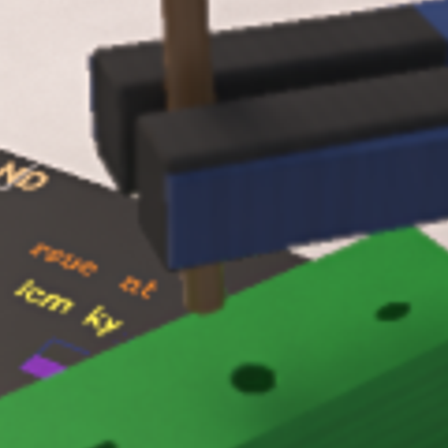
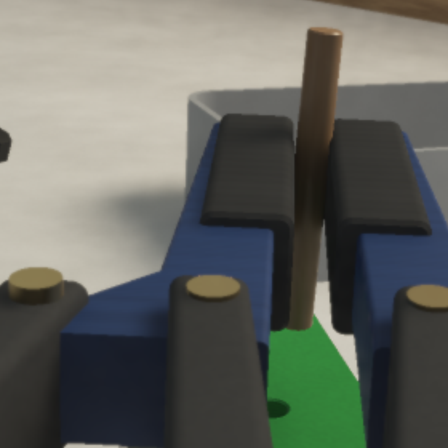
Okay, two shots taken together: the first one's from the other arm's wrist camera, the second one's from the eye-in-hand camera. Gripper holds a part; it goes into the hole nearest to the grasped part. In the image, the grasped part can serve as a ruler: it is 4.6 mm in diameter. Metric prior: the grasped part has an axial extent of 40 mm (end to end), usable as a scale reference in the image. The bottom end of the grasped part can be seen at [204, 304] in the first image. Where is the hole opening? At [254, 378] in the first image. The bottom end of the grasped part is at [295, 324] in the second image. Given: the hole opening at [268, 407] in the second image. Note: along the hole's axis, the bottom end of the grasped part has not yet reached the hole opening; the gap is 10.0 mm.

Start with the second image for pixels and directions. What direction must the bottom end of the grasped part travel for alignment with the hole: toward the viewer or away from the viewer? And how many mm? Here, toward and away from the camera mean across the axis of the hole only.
toward, 4.6 mm

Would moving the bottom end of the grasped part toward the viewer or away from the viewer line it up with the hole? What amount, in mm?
toward, 4.6 mm
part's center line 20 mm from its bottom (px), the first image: [194, 146]
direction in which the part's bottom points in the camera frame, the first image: [-0.02, 0.78, 0.62]
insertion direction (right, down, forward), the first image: [-0.04, 0.76, 0.65]
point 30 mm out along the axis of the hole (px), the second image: [279, 190]
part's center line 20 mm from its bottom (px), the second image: [309, 181]
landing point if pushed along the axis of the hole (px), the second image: [291, 393]
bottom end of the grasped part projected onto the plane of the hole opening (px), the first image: [208, 372]

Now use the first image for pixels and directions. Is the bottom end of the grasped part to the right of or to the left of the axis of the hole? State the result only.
left

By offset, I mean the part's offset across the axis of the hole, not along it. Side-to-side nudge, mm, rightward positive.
5.3 mm

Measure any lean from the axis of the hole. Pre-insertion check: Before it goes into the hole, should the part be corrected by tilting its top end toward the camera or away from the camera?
Its top end should be tilted 2° toward the camera.

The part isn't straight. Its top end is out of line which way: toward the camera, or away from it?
away
